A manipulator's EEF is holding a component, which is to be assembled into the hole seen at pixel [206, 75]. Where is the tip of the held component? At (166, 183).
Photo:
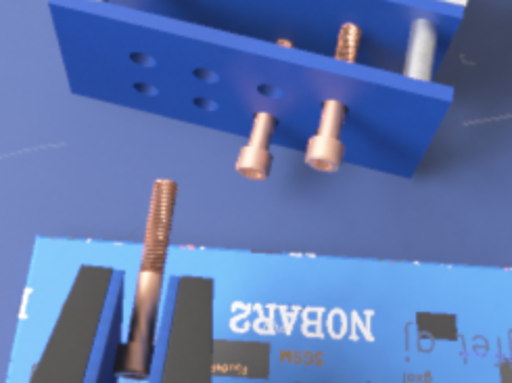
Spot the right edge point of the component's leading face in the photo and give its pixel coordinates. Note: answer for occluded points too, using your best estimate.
(179, 185)
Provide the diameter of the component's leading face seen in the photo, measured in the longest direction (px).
26 px
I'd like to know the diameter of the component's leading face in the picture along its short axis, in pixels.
9 px
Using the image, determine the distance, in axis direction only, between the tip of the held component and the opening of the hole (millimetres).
23.1 mm
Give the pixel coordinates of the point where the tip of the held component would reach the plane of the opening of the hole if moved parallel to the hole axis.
(207, 56)
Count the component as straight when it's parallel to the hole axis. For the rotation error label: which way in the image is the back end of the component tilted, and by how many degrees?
Right, 8.3°
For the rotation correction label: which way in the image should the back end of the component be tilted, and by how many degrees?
Left, 8.3°
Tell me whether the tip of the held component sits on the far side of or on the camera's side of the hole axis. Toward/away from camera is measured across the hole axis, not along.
camera's side
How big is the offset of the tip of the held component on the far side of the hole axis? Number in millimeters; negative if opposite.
-7.1
